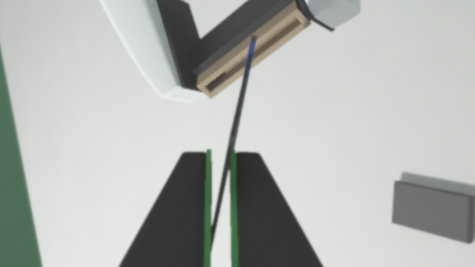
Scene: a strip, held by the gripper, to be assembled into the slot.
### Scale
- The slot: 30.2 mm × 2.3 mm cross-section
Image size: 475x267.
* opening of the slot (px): (251, 56)
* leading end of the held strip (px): (243, 92)
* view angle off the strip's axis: 28°
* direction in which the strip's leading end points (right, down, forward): [0.18, -0.37, 0.91]
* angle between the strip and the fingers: 25°
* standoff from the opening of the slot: 13 mm
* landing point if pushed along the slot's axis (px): (243, 63)
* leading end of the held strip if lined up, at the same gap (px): (252, 85)
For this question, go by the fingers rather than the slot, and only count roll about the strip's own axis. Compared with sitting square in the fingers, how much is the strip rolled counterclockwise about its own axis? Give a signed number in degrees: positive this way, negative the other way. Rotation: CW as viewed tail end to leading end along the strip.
-9
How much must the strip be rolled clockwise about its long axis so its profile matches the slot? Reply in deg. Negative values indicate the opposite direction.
39
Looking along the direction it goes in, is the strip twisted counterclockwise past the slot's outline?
Yes.
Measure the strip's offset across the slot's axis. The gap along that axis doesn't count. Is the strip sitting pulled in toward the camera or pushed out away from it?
Pushed out away from the camera, 2 mm.
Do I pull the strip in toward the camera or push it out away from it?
Pull it in toward the camera, 2 mm.
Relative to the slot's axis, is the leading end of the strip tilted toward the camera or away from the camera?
away
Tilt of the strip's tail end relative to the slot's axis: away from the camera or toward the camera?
toward
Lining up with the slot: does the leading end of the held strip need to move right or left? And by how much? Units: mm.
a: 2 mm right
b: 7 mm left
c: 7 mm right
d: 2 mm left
a
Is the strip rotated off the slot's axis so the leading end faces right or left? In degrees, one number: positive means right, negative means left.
6
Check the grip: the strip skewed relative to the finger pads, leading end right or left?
right
